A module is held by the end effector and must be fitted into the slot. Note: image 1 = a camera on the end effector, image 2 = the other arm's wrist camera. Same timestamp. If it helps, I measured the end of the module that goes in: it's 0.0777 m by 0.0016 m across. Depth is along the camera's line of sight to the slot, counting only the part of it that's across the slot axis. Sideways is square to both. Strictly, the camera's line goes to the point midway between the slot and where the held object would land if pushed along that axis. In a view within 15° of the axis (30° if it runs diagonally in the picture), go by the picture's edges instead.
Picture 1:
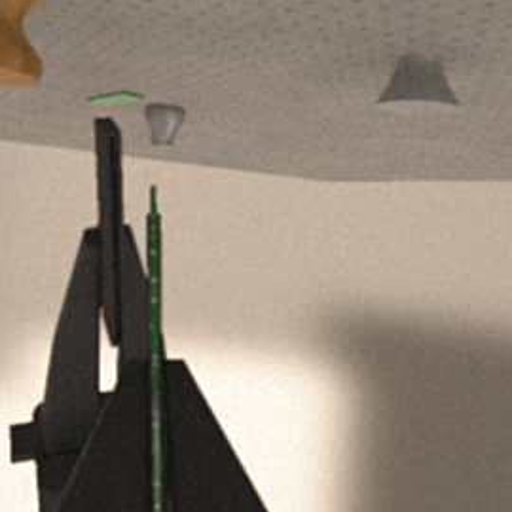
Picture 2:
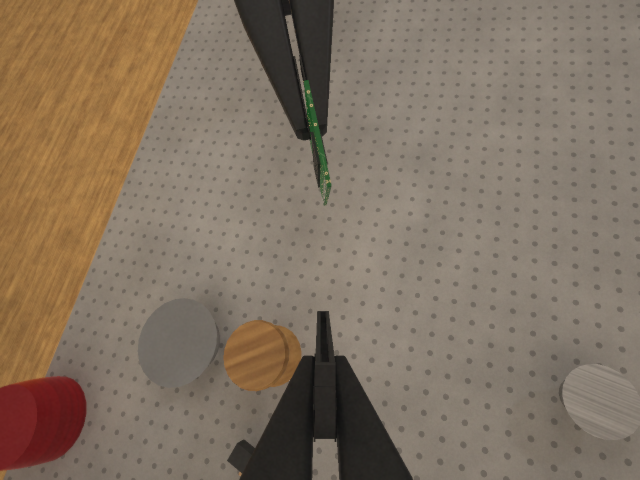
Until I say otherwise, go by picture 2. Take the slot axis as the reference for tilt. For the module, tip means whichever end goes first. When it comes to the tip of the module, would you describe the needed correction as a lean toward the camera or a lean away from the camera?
Toward
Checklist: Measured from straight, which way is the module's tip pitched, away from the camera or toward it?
The tip is pitched 2° away from the camera.
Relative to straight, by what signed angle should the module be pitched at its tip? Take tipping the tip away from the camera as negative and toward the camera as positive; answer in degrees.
+2°
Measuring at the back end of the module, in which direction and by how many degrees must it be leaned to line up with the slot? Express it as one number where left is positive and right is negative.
-13°
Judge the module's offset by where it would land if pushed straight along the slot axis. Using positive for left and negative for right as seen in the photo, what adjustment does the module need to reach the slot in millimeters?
+1.3 mm
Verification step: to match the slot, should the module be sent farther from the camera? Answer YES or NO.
NO
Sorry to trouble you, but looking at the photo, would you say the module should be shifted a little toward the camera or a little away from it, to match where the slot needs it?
toward
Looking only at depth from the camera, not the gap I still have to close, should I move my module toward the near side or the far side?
Toward the near side.
